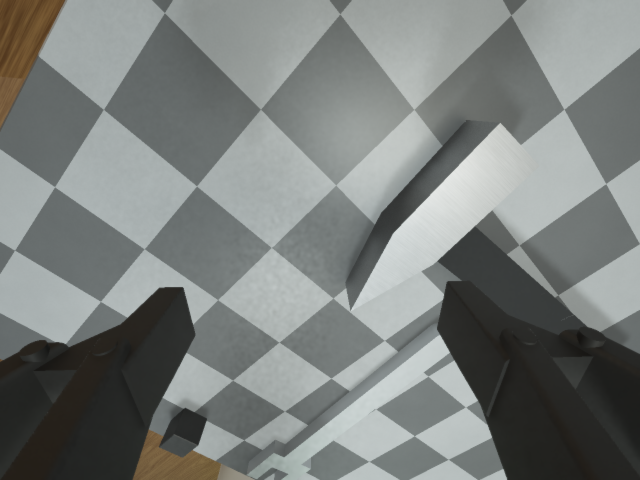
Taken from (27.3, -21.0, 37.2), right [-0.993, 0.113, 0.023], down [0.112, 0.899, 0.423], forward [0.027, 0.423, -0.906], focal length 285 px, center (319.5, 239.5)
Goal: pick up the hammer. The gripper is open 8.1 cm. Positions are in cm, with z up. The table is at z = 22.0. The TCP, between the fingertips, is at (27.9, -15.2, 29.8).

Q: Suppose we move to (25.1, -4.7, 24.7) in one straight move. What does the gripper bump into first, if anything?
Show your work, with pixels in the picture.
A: Path of the gripper's tip: (316, 309) to (379, 383)
Height above the table: 7.8 cm to 2.7 cm
Nothing is in the way.
Answer: Nothing

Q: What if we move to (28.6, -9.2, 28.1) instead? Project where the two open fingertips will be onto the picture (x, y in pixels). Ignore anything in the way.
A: (230, 391) and (404, 386)

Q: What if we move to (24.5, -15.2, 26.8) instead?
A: (300, 255) and (494, 251)

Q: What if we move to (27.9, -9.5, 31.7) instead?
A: (219, 477) and (452, 469)
